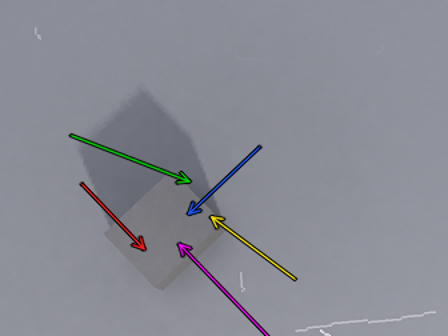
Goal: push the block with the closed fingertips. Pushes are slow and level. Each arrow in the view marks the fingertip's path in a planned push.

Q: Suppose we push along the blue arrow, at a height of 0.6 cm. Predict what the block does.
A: It slides along with almost no turn.
